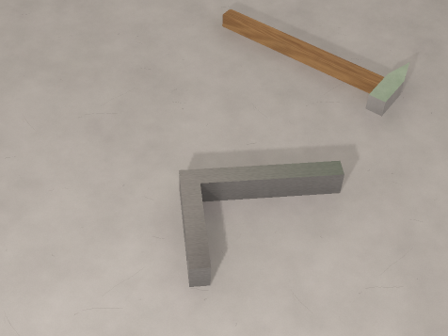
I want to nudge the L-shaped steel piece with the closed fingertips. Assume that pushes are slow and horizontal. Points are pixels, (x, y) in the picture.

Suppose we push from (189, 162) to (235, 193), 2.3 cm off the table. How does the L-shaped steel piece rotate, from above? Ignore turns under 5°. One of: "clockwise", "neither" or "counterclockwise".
counterclockwise
